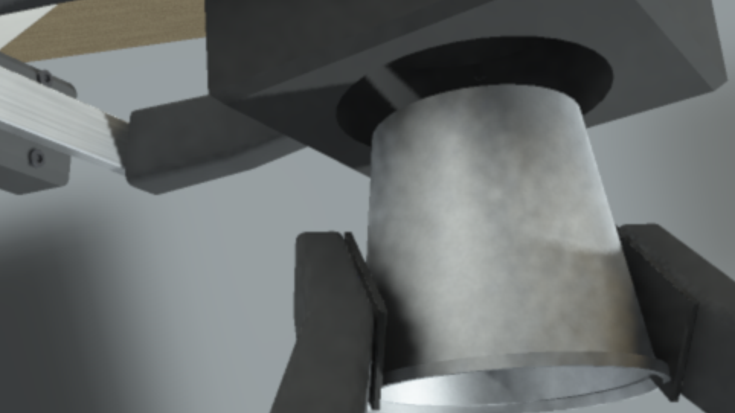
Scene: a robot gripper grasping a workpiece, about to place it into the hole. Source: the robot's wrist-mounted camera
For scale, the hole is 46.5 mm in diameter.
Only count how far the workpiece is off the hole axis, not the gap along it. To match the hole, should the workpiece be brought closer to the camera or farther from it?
Closer

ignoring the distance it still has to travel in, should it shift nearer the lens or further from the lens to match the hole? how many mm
nearer the lens, 2.8 mm
